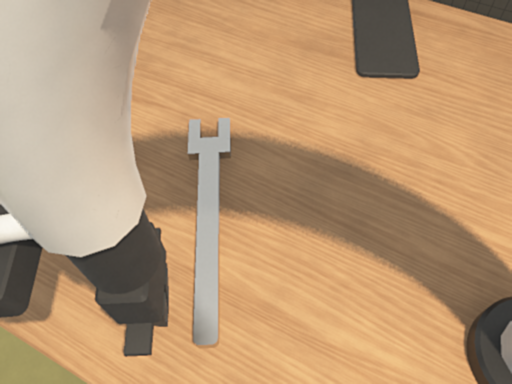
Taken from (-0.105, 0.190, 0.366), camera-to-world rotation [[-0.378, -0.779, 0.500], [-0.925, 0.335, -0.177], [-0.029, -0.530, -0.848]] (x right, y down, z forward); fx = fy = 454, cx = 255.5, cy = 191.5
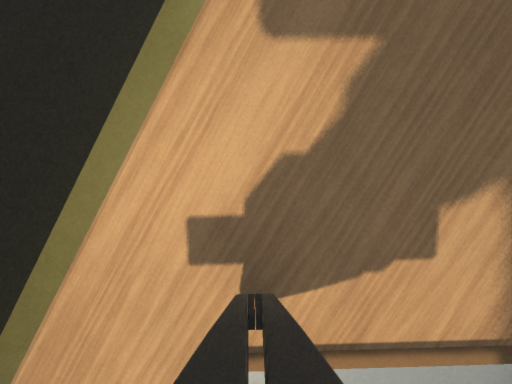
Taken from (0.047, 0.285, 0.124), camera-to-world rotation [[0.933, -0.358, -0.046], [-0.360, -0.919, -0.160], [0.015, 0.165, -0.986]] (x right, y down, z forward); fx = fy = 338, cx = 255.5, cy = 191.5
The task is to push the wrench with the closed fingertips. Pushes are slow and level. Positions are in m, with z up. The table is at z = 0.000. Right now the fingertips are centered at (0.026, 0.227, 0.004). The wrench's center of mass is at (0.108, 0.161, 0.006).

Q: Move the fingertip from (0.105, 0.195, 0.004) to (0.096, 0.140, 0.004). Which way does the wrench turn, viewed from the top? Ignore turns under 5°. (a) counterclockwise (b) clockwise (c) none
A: a
